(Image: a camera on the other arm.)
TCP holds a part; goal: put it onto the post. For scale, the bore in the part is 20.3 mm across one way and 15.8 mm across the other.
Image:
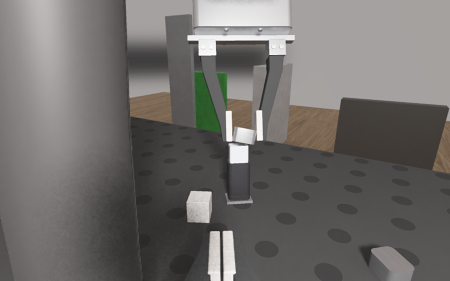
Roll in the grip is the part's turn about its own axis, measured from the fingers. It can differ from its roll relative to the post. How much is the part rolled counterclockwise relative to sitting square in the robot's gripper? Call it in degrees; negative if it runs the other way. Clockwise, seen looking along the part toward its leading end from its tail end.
-2
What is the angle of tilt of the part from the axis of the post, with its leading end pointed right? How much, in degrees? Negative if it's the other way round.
-11
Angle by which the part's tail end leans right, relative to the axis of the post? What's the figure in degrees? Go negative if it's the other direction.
11
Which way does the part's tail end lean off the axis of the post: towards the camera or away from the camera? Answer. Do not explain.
away
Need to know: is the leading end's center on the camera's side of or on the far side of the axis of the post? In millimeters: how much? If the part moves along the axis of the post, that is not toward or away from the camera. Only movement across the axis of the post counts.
Hard to tell from this view: probably between 15.0 mm to the camera's side and 5.0 mm to the far side. I'd look again from closer, or from another side.
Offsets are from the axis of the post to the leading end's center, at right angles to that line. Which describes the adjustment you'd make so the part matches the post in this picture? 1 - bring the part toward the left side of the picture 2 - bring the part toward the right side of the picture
1
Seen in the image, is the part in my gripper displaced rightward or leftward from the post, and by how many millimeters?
Rightward, 4.6 mm
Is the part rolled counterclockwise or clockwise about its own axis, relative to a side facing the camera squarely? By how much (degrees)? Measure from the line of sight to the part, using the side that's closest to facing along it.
counterclockwise, 6°
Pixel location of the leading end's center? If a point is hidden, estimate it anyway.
(242, 142)
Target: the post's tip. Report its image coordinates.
(238, 144)
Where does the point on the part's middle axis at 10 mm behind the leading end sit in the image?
(244, 132)
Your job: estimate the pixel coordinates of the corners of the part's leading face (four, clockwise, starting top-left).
(231, 139), (252, 143), (254, 145), (231, 141)
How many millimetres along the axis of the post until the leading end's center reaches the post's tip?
4.1 mm
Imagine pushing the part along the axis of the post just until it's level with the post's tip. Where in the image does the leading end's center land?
(242, 145)
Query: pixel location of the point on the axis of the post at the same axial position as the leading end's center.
(238, 141)
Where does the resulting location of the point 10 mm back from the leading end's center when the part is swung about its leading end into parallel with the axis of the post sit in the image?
(242, 132)
